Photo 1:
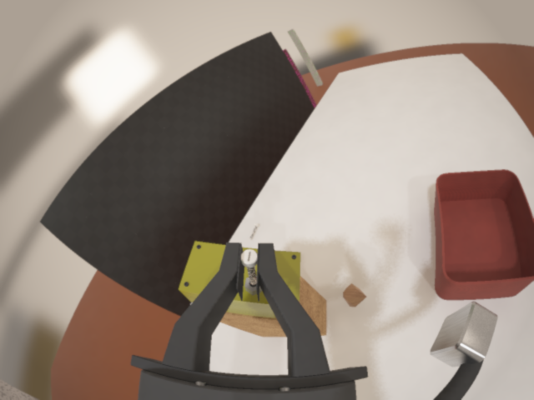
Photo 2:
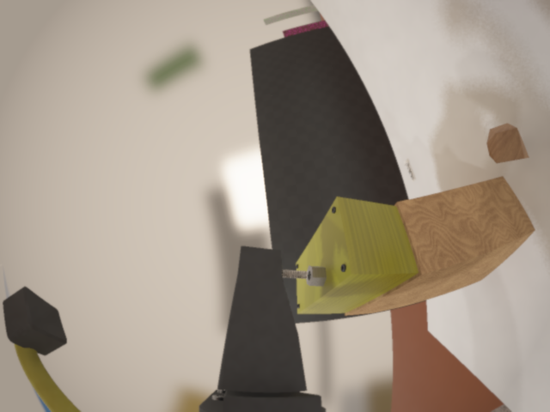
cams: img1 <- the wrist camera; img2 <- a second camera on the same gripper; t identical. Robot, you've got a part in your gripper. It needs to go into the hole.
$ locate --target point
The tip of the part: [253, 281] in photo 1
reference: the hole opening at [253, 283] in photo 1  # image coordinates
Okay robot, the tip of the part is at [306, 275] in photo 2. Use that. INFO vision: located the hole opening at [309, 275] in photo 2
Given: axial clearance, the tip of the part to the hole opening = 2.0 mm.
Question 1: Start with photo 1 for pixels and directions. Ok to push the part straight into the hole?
Yes. It's lined up and straight, so guide it straight in.
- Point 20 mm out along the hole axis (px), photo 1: [251, 271]
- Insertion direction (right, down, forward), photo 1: [0.00, 0.71, 0.71]
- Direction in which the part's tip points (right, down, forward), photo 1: [0.00, 0.71, 0.70]
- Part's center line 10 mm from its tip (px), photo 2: [289, 273]
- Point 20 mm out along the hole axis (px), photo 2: [275, 273]
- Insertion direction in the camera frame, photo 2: [0.98, 0.13, 0.13]
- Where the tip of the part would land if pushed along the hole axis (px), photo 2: [309, 275]
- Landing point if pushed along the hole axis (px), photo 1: [253, 282]
